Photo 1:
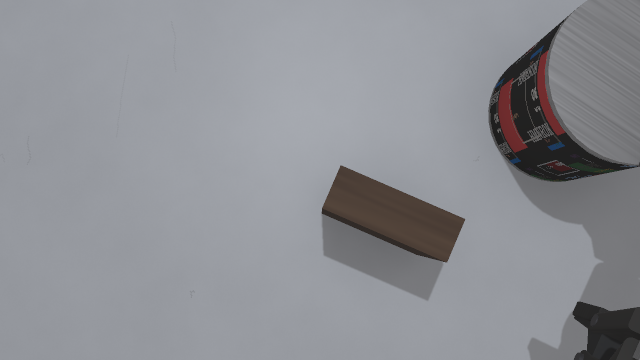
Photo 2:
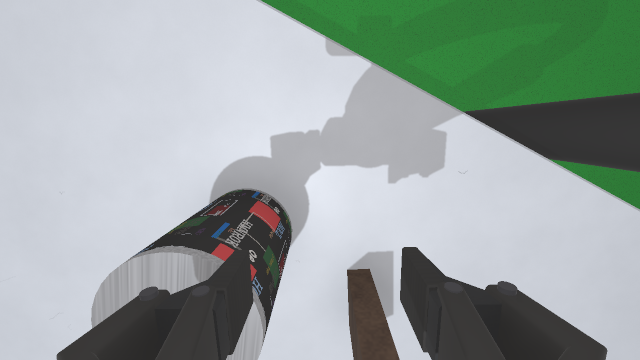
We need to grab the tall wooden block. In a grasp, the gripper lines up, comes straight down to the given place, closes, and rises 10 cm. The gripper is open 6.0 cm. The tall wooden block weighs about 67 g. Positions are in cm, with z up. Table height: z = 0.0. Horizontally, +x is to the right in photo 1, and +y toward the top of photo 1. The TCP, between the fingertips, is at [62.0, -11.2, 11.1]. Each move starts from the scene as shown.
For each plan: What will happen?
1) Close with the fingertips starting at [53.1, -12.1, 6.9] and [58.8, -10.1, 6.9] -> A finger hits the tall wooden block on the way in.
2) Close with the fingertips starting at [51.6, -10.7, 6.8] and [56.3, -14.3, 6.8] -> A finger hits the tall wooden block on the way in.
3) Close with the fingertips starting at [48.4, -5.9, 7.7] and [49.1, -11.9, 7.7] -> It slips out as the fingers close.
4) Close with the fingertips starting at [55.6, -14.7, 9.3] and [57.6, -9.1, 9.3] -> The fingers miss it, and close on air.
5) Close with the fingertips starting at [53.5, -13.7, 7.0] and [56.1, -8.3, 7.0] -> It's held firmly, and lifts cleanly.
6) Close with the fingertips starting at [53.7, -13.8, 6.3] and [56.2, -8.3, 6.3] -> It's held firmly, and lifts cleanly.
